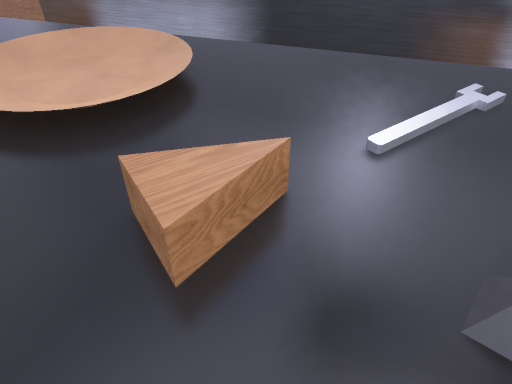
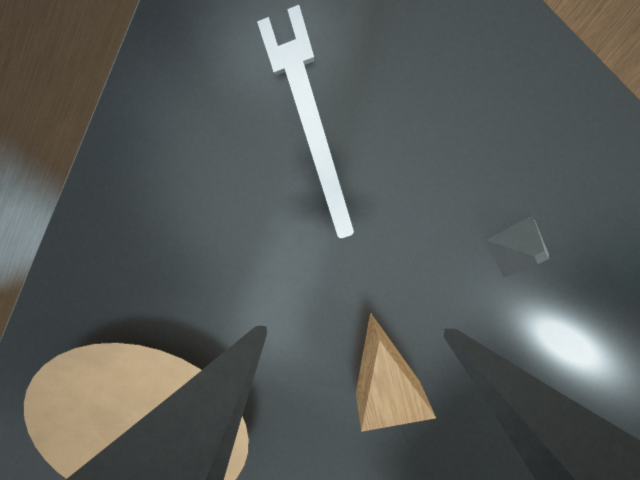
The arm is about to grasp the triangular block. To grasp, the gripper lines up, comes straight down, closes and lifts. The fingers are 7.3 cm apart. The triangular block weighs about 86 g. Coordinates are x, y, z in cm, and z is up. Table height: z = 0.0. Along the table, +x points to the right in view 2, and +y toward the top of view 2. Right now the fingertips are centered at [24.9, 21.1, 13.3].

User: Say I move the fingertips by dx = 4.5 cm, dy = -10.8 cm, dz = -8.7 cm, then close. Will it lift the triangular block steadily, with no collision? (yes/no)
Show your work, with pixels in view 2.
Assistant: Open fingertips: [347, 375] and [432, 376]
Their height above the table: 4.6 cm
Way in: clear.
Between the pads: nothing. They close 0.4 cm short of it.
Answer: no

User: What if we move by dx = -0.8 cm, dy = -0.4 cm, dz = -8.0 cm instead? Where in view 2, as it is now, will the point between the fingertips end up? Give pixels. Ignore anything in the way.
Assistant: [329, 266]

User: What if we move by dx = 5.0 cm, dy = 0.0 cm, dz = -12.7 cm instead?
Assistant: [394, 242]

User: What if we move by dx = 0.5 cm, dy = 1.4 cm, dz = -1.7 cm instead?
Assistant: [362, 281]

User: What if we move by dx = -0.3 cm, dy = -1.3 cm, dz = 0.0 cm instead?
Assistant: [345, 357]
